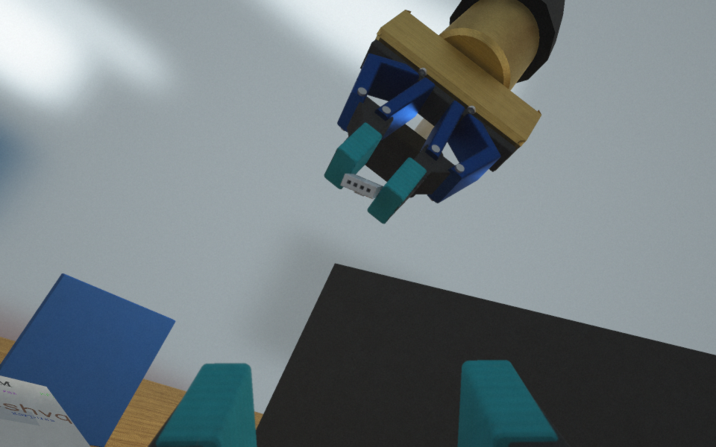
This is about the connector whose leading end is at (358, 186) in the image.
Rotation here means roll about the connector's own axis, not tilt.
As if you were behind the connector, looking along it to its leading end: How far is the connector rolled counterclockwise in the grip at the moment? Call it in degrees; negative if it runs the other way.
-15
